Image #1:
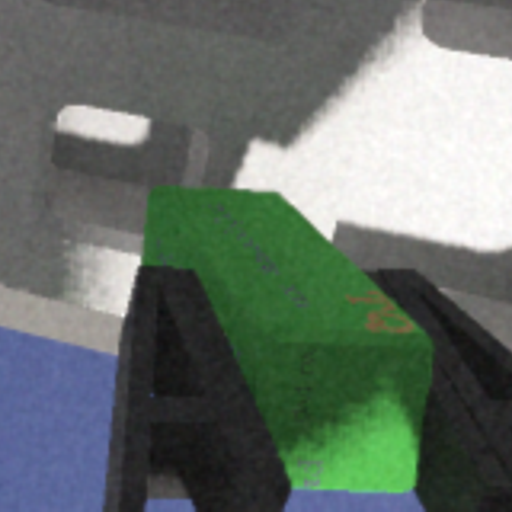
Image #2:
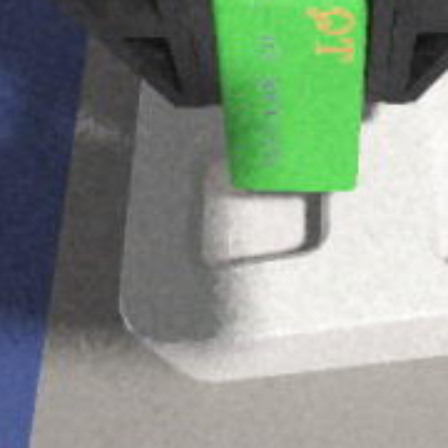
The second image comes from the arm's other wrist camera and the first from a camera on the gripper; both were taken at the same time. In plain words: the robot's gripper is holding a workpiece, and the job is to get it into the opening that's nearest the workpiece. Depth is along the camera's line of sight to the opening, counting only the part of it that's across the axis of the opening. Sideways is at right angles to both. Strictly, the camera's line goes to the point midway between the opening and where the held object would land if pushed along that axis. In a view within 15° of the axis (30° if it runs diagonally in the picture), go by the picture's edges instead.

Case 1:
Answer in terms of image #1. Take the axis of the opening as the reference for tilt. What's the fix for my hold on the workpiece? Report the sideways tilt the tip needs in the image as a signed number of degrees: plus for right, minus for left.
20°

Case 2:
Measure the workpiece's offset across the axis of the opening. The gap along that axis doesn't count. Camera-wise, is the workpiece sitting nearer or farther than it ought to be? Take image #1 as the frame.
farther

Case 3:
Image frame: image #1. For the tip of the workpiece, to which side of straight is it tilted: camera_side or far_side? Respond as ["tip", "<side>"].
["tip", "far_side"]

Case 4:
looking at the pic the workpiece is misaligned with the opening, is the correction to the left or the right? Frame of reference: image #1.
to the left
